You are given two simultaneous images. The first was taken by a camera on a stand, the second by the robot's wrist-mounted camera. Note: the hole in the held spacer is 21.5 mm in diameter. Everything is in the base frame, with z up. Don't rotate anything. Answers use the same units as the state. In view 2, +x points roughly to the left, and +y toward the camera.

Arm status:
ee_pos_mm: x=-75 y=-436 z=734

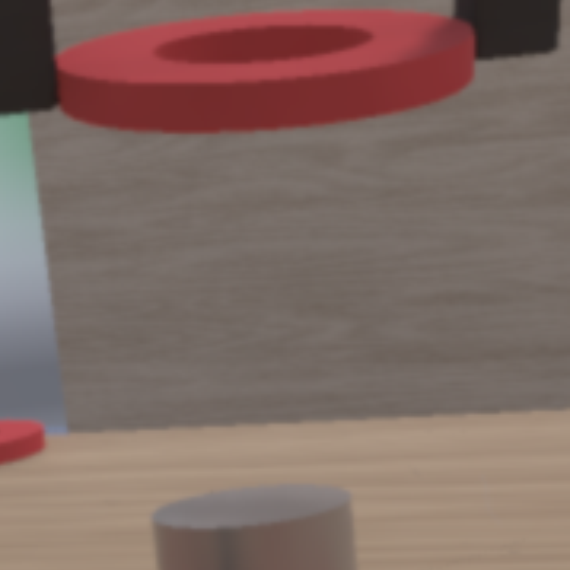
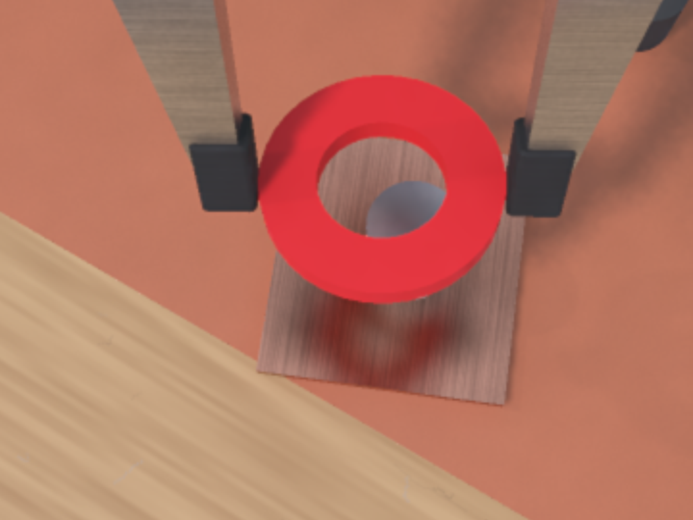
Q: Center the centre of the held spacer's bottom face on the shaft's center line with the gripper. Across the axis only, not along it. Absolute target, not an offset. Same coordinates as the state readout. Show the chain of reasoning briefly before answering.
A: Now at x=-75 y=-436 z=734
Move by x=-6 y=-7 z=0
x: -75 - 6 = -81
y: -436 - 7 = -443
z: 734 + 0 = 734
So: x=-81 y=-443 z=734
